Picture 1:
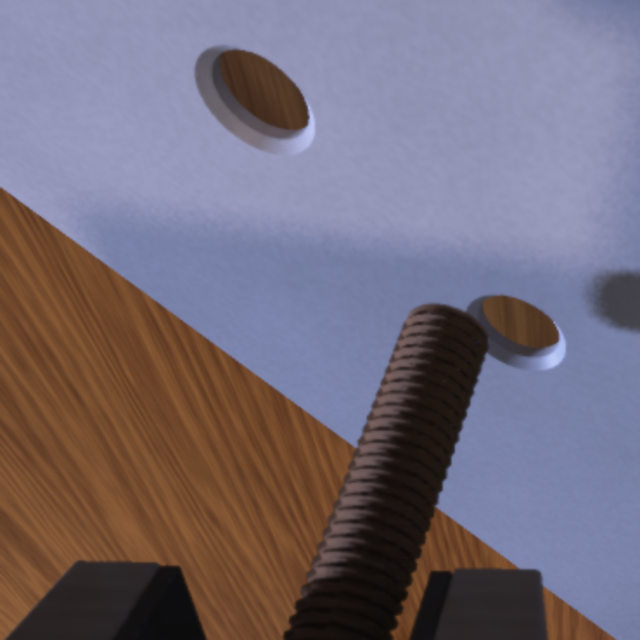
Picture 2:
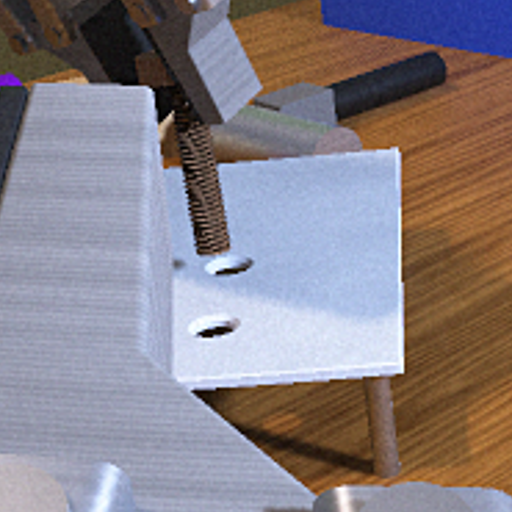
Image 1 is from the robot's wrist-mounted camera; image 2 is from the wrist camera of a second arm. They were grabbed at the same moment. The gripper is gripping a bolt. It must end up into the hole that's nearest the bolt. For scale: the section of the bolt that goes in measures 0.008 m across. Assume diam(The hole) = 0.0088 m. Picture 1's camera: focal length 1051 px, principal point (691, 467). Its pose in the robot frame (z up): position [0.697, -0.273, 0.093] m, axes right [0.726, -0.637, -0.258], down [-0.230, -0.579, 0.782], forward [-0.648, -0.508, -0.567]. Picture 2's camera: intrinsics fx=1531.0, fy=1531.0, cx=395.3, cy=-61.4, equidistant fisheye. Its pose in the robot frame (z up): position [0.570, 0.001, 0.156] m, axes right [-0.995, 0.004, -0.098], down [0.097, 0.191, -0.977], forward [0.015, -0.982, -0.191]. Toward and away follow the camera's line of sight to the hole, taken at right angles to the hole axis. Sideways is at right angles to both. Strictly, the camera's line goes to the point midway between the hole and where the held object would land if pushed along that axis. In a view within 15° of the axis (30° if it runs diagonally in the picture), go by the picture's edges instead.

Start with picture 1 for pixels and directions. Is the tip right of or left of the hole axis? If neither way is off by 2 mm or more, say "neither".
left

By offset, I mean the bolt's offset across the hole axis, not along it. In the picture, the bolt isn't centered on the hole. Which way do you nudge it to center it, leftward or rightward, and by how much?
Rightward, 6 mm

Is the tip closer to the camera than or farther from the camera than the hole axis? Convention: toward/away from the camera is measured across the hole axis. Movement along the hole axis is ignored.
closer

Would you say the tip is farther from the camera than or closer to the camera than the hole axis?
closer

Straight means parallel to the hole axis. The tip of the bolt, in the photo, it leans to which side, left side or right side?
left

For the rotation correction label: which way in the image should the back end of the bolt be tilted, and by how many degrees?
Left, 7°
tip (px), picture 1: (448, 330)
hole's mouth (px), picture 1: (515, 334)
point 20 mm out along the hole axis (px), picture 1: (436, 492)
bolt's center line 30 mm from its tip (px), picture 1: (343, 625)
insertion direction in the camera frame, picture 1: [0.26, -0.78, 0.57]
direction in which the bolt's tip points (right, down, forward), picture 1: [0.15, -0.83, 0.54]
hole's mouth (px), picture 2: (229, 265)
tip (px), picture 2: (214, 251)
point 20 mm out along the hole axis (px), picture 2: (217, 180)
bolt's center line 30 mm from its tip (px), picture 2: (190, 115)
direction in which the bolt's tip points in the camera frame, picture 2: [0.15, 0.99, 0.08]
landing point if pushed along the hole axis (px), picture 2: (218, 278)
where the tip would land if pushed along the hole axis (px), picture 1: (474, 282)

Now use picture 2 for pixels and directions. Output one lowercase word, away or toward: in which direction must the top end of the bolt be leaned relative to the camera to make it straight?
toward

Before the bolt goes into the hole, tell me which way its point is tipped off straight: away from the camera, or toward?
Toward
